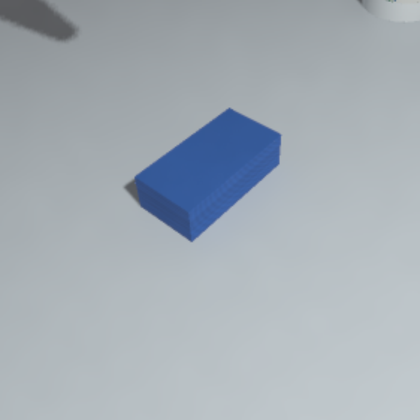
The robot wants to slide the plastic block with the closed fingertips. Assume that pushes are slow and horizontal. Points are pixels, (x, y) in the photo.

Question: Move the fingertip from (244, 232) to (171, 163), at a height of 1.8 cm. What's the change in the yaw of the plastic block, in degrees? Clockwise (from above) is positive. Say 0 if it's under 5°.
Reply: 48
